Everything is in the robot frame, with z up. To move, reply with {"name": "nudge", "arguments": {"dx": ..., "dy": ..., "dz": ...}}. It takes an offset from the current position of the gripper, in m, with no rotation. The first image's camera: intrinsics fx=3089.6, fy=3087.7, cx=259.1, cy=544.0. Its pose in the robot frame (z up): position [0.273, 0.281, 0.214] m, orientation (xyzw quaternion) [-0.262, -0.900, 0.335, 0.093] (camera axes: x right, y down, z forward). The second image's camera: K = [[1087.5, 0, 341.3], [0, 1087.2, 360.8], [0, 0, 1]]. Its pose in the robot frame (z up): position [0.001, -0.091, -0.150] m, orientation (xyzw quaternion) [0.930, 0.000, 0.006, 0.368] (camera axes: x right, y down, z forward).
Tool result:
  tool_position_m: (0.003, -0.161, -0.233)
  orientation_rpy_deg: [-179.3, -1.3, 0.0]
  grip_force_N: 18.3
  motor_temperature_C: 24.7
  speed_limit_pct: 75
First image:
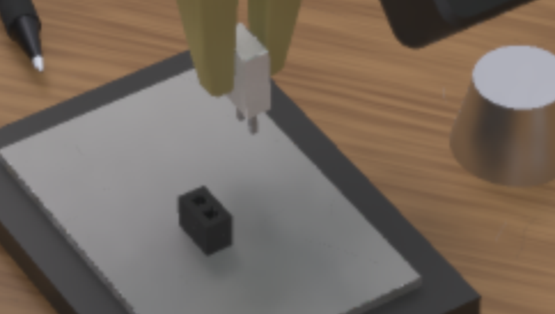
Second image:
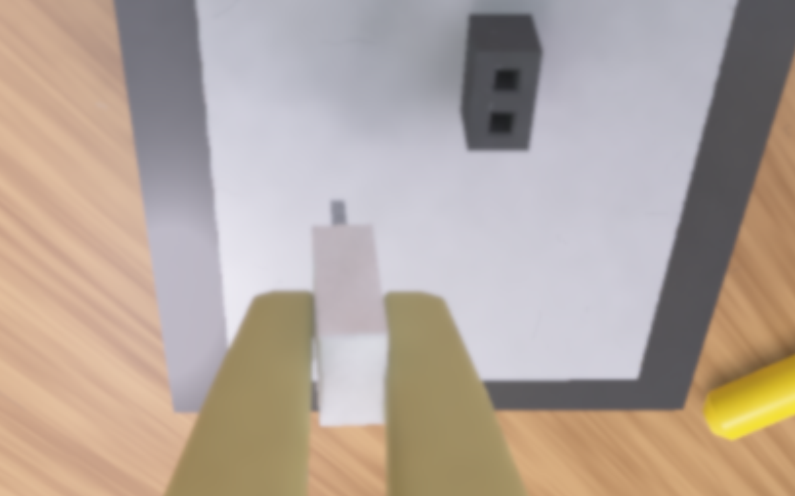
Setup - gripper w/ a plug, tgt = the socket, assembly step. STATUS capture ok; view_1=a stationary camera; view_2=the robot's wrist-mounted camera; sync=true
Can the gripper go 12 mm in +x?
{"name": "nudge", "arguments": {"dx": 0.012, "dy": 0.000, "dz": 0.000}}
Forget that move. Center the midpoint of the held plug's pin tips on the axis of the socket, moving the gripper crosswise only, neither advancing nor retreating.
{"name": "nudge", "arguments": {"dx": 0.018, "dy": 0.011, "dz": 0.000}}
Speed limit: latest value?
75%
